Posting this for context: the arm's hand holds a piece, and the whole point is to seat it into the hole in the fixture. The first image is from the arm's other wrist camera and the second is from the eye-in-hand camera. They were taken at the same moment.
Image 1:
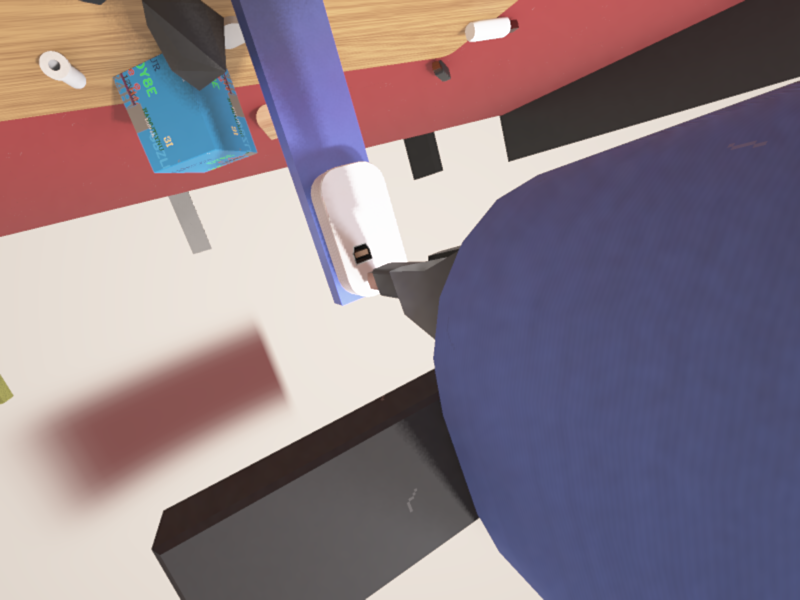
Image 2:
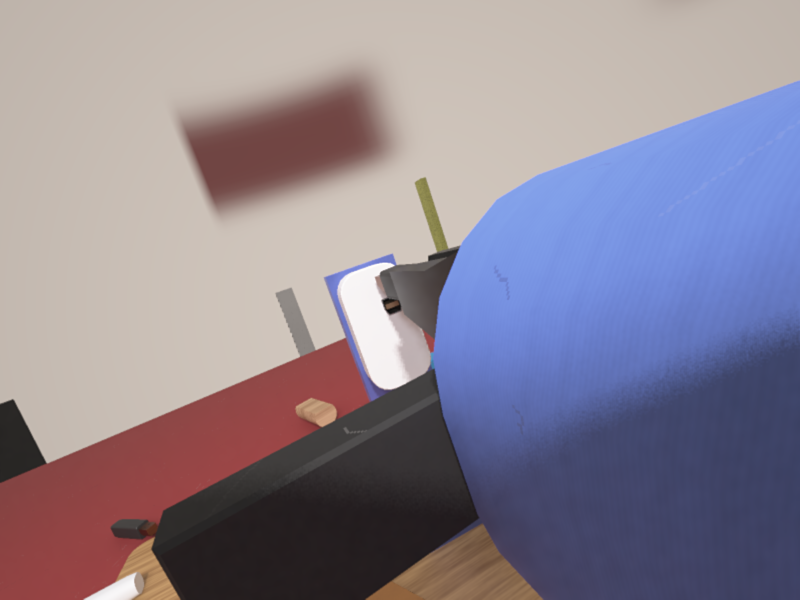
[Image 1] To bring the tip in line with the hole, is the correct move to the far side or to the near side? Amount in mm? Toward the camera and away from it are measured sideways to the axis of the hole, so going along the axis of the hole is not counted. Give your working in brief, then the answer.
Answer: Image 1: tip at [375, 278], hole at [362, 253]
Image 2: tip at [384, 281], hole at [392, 304]
Let g be the gap along the axis, d the offset away from image 1's camera, and s the offset downward in image 1
s ≈ 10.9 mm
In image 1 it looks 5.5 mm out along the axis: 0.41 g + 0.91 d - 0.07 s = 5.5
In image 2 it looks -5.7 mm out along the axis: 0.27 g - 0.95 d - 0.18 s = -5.7
Solving: g = 4.0 mm, d = 5.1 mm
Answer: 5.1 mm to the near side

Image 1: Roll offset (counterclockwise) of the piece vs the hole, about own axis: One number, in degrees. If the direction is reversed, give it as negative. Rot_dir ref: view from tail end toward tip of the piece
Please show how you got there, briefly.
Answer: Across its tip, its midline runs from [372, 270] to [378, 286]
Matched to the hole, that would run from [372, 270] to [377, 286]
So it's rolled about 1° counterclockwise
Answer: 1

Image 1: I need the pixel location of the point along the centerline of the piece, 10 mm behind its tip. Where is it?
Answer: [384, 279]

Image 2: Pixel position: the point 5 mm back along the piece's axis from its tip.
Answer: [388, 281]

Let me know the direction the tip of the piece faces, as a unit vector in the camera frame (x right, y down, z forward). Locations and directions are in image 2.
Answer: [-0.34, -0.07, 0.94]

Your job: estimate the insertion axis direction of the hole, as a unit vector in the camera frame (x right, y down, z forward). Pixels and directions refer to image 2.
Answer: [-0.28, -0.05, 0.96]

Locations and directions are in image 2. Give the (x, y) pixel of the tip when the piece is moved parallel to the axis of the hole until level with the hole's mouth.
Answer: [382, 281]

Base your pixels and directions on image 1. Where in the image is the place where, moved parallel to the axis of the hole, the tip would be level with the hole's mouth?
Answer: [371, 278]

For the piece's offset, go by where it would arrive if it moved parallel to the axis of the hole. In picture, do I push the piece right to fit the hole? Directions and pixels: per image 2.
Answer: Yes

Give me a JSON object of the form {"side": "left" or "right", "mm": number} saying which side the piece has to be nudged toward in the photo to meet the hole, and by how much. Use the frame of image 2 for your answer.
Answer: {"side": "right", "mm": 4.8}
